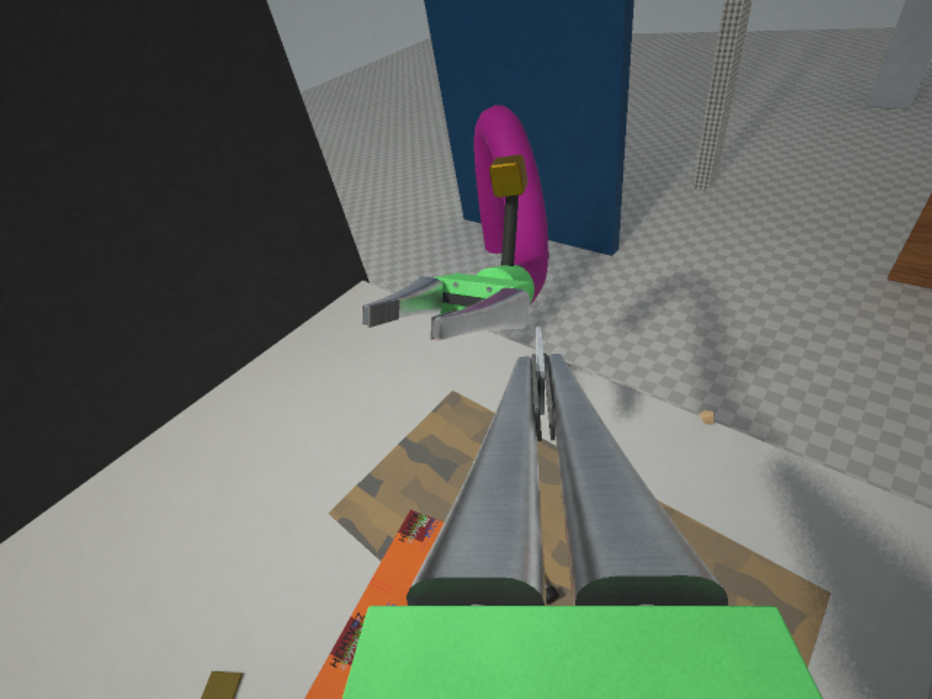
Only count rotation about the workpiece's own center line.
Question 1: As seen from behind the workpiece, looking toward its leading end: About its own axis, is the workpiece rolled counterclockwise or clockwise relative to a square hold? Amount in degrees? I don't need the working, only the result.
clockwise, 4°
